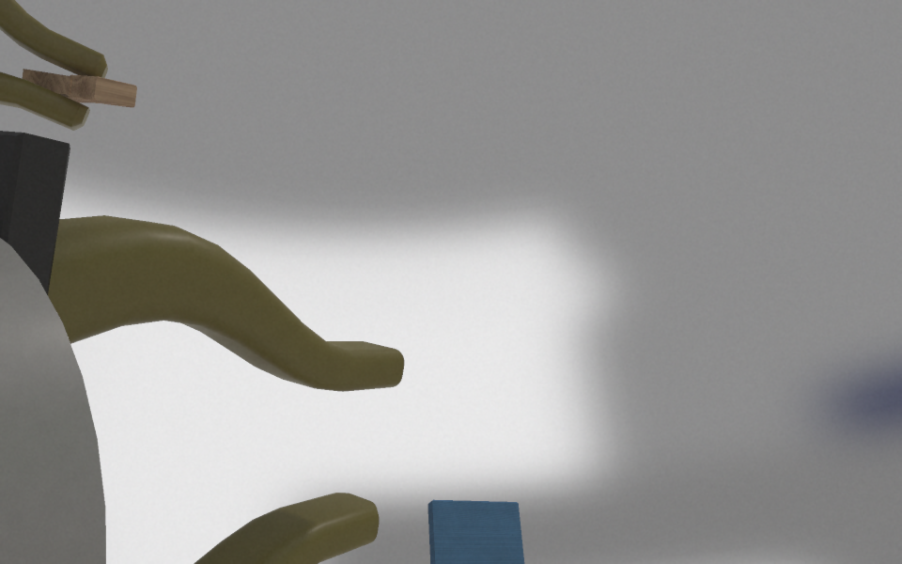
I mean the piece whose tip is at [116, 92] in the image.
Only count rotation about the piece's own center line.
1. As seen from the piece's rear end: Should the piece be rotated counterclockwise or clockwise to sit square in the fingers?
counterclockwise
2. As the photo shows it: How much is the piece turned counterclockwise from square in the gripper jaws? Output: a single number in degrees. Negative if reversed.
16
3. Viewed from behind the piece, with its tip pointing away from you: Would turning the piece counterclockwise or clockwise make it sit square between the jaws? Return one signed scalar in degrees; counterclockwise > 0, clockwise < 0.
16
